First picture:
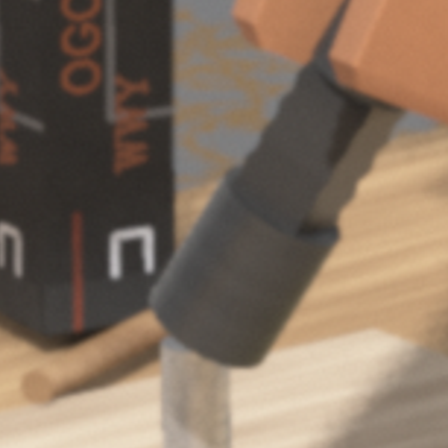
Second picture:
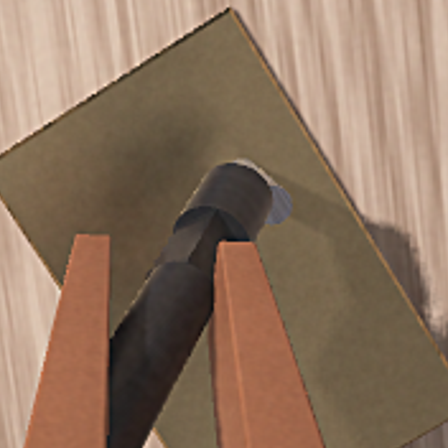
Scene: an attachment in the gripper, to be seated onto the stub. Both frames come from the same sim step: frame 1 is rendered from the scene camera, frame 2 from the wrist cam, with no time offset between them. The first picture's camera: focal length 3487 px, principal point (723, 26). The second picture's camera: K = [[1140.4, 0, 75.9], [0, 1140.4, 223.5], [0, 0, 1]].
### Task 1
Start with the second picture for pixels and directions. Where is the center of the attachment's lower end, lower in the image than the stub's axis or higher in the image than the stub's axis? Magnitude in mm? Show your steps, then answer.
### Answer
Leading end at (236, 195), stub at (272, 205)
Gap along the axis ≈ 2.9 mm
Pushed straight on, it lands at (234, 192)
Its miss has a component of 12.7 px up in the image
Scale that way ≈ 6.44 px/mm
Offset = 12.7 / 6.44 = 2.0 mm
Answer: higher, 2.0 mm

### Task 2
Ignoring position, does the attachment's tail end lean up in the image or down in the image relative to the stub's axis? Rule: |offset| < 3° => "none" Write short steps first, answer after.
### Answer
Leading end at (236, 195)
50 mm back along its center line: (121, 399)
If it were straight, that would be at (291, 262)
The difference has a component of 154.2 px down in the image
At about 8.62 px/mm, that's 154.2 / 8.62 = 17.9 mm
Its tail end leans asin(17.9 / 50) = 21° that way, so its leading end points up in the image
Answer: down

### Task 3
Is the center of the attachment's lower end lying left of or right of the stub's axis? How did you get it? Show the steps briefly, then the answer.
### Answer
Leading end at (236, 195), stub at (272, 205)
Gap along the axis ≈ 2.9 mm
Pushed straight on, it lands at (234, 192)
Its miss has a component of 38.2 px left
Scale that way ≈ 6.52 px/mm
Offset = 38.2 / 6.52 = 5.9 mm
Answer: left

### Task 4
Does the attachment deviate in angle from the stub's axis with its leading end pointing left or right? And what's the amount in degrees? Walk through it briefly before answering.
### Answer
Leading end at (236, 195)
50 mm back along its center line: (121, 399)
If it were straight, that would be at (291, 262)
The difference has a component of 161.8 px left
At about 8.91 px/mm, that's 161.8 / 8.91 = 18.2 mm
Its tail end leans asin(18.2 / 50) = 21° that way, so its leading end points right
Answer: right, 21°

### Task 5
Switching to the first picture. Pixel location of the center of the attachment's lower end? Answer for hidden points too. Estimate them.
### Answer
(206, 330)

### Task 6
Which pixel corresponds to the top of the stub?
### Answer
(195, 342)

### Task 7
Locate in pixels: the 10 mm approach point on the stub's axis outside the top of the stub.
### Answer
(195, 233)

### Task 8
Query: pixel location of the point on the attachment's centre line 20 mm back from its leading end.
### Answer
(320, 145)

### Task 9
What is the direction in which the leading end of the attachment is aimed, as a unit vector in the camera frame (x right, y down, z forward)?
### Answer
[-0.52, 0.81, 0.26]

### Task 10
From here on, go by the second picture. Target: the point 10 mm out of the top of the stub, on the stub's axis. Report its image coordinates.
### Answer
(282, 216)

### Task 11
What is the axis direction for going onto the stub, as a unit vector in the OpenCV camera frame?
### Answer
[0.02, -0.17, 0.99]

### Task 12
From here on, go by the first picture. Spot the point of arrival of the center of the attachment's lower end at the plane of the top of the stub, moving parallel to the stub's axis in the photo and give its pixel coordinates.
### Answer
(206, 362)
